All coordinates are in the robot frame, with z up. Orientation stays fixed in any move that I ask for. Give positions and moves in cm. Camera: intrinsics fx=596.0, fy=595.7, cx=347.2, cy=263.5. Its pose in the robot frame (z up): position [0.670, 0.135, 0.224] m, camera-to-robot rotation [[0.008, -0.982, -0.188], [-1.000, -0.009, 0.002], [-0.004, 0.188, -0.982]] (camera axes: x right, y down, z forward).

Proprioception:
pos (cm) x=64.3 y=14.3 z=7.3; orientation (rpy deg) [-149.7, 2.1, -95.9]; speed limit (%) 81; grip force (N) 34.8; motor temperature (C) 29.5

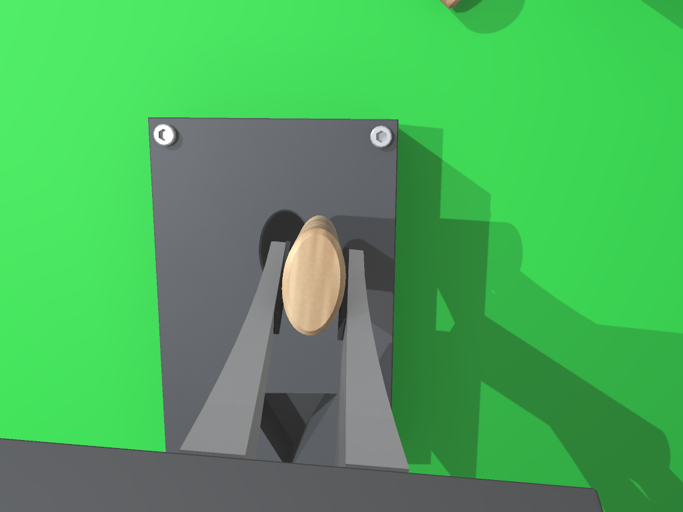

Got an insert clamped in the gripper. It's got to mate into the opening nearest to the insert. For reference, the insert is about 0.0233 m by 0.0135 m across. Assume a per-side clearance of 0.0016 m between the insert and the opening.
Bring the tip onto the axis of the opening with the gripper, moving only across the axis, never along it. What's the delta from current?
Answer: x=-0.2 y=1.1 z=0.0
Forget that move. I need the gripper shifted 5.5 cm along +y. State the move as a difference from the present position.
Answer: x=0.0 y=5.5 z=0.0
